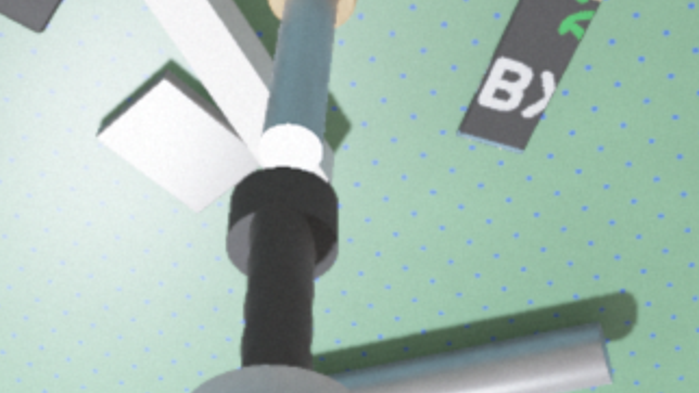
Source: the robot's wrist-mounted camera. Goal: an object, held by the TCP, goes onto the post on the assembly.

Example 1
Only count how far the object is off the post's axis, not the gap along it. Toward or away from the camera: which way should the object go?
Away from the camera
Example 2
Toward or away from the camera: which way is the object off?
Toward the camera
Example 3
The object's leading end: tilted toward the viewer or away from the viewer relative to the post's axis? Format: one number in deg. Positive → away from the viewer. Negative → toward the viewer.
-4.0
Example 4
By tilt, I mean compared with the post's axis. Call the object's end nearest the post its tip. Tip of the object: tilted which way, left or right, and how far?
3.8° to the left
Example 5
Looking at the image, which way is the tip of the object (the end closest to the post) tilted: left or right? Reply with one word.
left
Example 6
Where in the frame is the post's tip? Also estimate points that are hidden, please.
[290, 150]
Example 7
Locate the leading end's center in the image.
[284, 203]
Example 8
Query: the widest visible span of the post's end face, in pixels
63 px
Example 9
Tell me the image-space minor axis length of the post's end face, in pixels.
49 px
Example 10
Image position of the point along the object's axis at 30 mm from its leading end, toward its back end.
[275, 388]
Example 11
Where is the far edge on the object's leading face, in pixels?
[278, 240]
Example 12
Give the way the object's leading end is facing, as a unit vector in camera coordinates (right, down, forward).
[0.02, -0.65, 0.76]
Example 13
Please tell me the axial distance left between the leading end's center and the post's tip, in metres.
0.0218 m
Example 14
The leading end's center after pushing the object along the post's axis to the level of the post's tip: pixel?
[298, 106]
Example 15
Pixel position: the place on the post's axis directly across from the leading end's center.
[276, 248]
